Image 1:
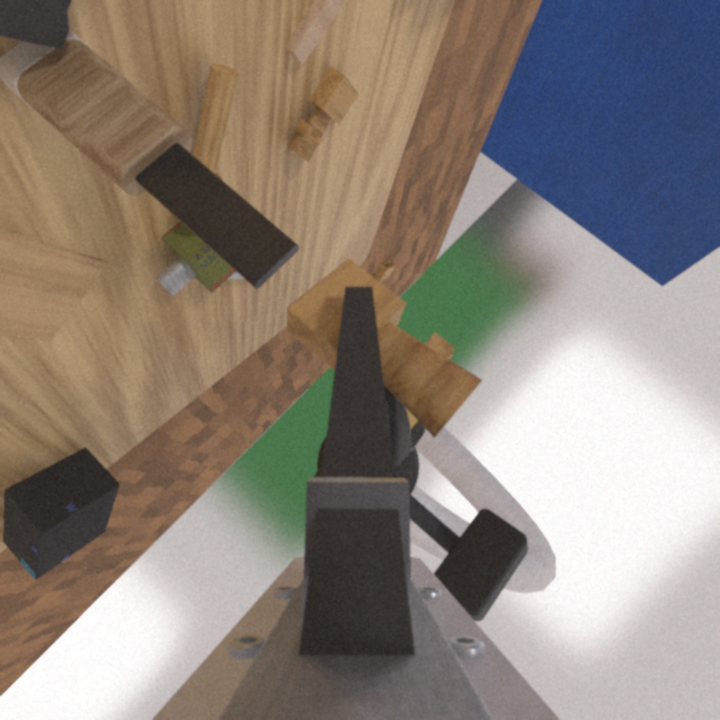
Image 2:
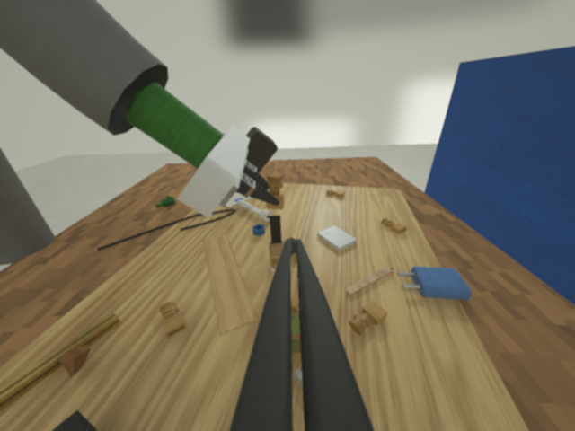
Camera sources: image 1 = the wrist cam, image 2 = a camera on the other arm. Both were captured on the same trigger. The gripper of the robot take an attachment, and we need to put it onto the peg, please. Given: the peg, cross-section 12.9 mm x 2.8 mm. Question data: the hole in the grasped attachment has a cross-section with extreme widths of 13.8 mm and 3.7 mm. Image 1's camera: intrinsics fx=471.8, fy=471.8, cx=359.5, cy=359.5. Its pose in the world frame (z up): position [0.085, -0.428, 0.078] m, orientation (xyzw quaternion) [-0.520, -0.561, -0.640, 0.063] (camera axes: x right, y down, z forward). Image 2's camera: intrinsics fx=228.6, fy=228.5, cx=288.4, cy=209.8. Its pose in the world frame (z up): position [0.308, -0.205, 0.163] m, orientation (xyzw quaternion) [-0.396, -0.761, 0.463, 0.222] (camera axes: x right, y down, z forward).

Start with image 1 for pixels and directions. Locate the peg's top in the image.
(277, 267)

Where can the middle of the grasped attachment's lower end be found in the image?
(317, 293)

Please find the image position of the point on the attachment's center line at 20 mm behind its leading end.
(391, 353)

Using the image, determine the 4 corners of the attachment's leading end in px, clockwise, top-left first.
(286, 306), (349, 256), (344, 281), (285, 330)

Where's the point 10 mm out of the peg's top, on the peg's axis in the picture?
(311, 297)

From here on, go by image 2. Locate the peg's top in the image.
(274, 215)

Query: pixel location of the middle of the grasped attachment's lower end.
(275, 207)

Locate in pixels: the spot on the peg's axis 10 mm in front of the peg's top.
(274, 207)

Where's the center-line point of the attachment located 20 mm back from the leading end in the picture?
(274, 190)

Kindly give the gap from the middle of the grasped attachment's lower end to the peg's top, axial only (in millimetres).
10

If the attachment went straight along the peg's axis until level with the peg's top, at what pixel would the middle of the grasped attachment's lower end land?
(276, 215)

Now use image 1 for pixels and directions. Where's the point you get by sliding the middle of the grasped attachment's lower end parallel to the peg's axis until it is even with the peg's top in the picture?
(282, 262)

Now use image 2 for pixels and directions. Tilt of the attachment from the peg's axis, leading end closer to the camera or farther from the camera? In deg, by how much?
3.0° closer

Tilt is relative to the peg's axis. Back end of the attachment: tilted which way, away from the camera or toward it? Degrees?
Away from the camera, 3.0°

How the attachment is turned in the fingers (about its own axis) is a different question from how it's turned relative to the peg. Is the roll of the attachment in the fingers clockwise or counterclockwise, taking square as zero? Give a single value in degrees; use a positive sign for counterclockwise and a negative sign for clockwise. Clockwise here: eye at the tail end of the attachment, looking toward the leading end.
-16.0

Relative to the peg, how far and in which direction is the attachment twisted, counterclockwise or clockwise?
It's twisted 16.0° clockwise.

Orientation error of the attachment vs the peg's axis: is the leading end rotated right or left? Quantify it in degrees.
1.1° left

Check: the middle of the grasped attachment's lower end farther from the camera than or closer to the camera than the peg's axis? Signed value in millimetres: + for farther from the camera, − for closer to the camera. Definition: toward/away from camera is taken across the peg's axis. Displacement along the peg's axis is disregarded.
0

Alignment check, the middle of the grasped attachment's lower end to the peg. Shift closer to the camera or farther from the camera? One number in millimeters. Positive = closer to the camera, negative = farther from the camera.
0

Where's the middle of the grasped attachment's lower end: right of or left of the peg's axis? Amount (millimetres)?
1 mm right

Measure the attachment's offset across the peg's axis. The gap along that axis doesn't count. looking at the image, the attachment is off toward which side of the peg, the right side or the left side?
the right side
